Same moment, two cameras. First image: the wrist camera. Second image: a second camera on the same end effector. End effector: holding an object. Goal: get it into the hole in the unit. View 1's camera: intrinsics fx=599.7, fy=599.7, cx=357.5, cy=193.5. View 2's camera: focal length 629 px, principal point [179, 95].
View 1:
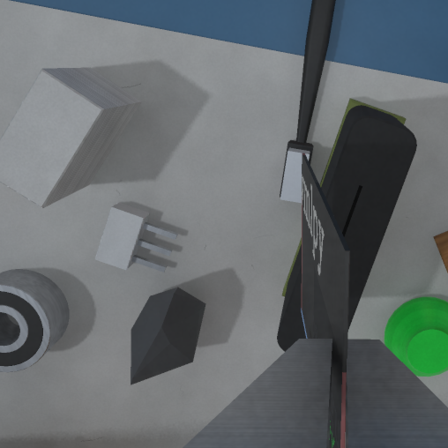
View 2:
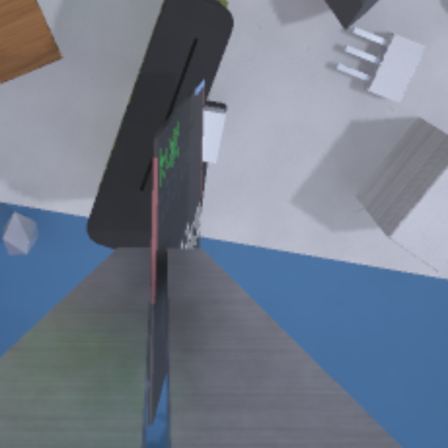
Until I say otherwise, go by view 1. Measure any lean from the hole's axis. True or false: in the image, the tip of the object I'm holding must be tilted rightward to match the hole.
True
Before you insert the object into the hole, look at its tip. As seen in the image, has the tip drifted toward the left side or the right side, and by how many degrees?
The left side, 7.9 degrees
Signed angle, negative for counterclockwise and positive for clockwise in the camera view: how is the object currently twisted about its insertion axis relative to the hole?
-18.3°
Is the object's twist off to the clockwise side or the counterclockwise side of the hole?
counterclockwise
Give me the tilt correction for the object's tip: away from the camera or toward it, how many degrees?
Away from the camera, 2.6°
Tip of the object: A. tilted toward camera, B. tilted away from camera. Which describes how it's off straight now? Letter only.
A
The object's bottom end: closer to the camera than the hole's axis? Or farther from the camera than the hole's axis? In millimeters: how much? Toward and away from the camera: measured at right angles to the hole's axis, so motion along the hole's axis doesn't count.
11 mm closer
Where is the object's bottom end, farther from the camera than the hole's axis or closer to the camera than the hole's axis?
closer
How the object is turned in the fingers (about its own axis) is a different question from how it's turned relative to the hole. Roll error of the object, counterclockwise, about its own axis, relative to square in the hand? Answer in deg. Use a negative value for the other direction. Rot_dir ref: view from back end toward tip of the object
-0.3
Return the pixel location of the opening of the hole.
[334, 257]
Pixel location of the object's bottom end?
[302, 235]
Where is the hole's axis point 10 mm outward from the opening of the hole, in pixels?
[334, 267]
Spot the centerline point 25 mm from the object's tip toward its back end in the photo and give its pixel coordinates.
[310, 264]
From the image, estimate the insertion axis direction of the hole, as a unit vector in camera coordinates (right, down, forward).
[-0.04, -0.21, 0.98]
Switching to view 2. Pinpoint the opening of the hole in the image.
[168, 116]
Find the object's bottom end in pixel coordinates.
[200, 164]
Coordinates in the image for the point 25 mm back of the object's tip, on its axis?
[191, 187]
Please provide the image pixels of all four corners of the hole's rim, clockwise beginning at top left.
[193, 40], [197, 42], [144, 188], [140, 187]
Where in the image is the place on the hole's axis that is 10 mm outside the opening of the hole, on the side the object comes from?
[167, 123]
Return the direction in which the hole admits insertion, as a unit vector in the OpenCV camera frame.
[0.00, -0.20, 0.98]
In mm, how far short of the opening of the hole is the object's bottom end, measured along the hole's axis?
13 mm
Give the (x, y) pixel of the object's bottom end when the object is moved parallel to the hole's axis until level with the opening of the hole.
[199, 152]
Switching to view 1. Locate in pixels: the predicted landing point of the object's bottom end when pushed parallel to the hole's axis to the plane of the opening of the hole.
[304, 224]
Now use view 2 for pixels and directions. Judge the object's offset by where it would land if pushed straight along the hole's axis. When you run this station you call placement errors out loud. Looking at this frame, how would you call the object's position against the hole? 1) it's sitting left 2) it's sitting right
2
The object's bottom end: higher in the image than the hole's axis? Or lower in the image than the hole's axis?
lower
